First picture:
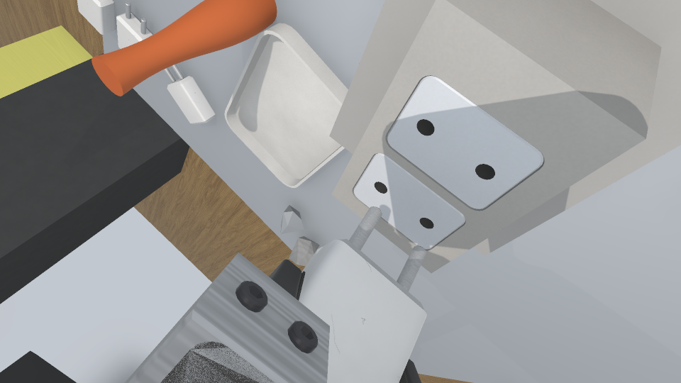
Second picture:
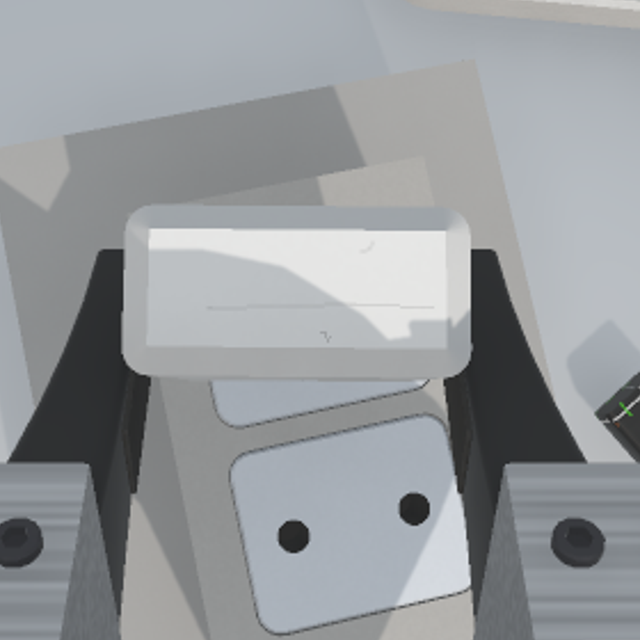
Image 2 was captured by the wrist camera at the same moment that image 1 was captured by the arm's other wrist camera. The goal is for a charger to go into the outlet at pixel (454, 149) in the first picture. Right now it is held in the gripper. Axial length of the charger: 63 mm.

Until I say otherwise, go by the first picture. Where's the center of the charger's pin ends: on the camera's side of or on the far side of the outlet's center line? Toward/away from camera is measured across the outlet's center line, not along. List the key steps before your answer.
Leading end at (398, 230), outlet at (454, 149)
Gap along the axis ≈ 9.7 mm
Pushed straight in, it lands at (412, 210)
Its miss has a component of 73.0 px away from the camera
Scale that way ≈ 2.37 px/mm
Offset = 73.0 / 2.37 = 30.8 mm
So: Far side

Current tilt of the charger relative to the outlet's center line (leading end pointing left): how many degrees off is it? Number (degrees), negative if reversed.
5

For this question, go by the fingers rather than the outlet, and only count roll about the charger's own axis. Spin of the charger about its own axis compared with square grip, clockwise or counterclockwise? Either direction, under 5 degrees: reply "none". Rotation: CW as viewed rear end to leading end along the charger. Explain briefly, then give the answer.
Across its leading end, its midline runs from (371, 206) to (425, 253)
Square in the fingers, that would run from (371, 206) to (425, 253)
So it's rolled about 0°
So: none

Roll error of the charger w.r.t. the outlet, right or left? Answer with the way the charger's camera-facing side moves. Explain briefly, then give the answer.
Across its leading end, its midline runs from (371, 206) to (425, 253)
Matched to the outlet, that would run from (368, 209) to (429, 251)
So it's rolled about 13° right
So: Right

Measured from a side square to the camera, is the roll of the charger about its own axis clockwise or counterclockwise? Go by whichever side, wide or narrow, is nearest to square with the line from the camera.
Clockwise
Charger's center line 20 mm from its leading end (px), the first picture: (370, 281)
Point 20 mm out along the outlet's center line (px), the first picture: (421, 197)
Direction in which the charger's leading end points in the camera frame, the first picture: [0.49, -0.67, 0.56]
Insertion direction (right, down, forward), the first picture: [0.56, -0.62, 0.56]
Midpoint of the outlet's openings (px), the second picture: (354, 522)
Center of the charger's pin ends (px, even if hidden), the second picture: (297, 326)
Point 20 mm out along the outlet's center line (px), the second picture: (373, 536)
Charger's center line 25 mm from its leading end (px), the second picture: (297, 315)
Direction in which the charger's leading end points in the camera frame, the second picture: [0.00, 0.12, 0.99]
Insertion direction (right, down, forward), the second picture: [-0.08, 0.13, 0.99]
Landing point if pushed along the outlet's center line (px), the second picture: (292, 330)

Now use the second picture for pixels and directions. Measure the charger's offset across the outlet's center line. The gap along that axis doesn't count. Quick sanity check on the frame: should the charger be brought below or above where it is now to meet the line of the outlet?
Below

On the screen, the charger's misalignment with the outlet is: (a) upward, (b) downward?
(a) upward

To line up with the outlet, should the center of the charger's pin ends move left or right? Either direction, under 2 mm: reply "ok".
Right
